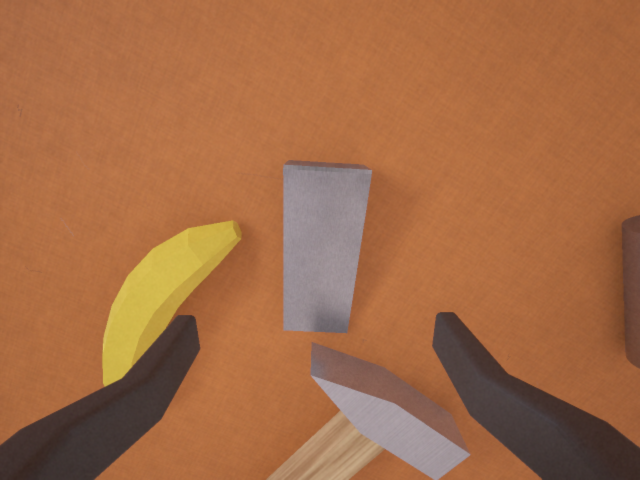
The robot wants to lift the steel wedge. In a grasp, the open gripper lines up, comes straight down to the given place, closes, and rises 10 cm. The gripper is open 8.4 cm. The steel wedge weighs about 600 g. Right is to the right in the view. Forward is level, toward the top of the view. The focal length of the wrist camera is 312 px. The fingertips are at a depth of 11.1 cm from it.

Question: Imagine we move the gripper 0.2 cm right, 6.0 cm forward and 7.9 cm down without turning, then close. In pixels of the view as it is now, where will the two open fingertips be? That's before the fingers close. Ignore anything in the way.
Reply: (242, 148) and (399, 147)

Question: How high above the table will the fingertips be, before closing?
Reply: 0.8 cm

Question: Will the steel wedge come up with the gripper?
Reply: No.
